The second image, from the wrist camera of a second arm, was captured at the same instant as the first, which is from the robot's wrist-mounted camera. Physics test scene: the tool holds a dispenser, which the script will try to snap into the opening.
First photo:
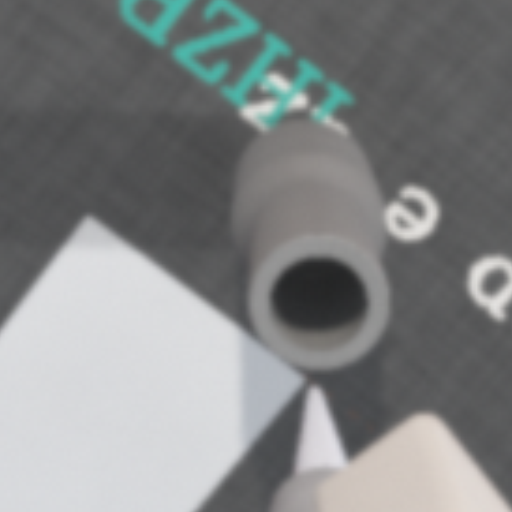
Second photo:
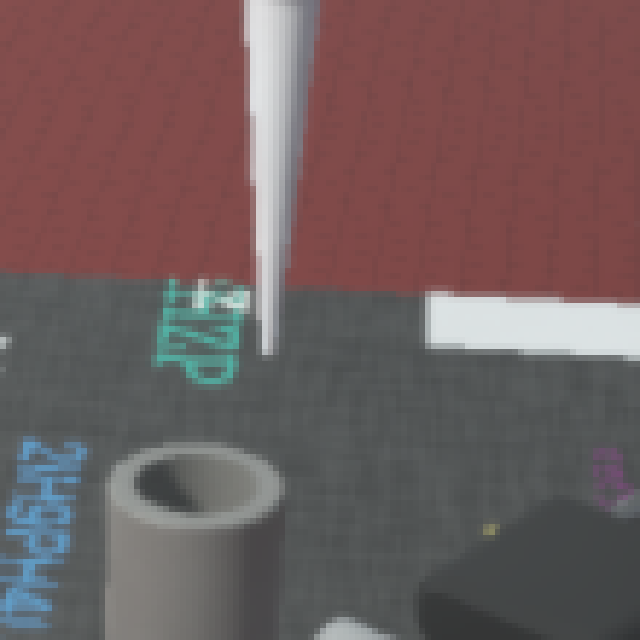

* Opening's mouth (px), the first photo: [318, 303]
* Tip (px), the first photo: [314, 393]
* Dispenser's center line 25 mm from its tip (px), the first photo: [320, 458]
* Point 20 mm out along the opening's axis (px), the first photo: [323, 343]
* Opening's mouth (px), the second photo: [196, 483]
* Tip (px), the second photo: [268, 350]
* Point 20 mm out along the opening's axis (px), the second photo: [202, 318]
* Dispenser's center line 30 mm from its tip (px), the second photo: [279, 92]
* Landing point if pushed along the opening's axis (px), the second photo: [263, 468]
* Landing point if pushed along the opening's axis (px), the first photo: [311, 361]
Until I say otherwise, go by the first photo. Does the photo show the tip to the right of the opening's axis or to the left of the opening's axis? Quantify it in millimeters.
Left, 1.9 mm
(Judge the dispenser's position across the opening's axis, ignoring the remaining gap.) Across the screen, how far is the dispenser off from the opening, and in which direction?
1.9 mm to the left
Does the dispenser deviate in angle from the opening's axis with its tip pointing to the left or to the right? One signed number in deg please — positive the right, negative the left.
0
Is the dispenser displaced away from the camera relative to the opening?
Yes
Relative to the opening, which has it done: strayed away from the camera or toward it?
away
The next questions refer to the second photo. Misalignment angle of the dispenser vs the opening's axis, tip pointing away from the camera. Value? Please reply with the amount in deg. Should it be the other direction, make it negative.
0
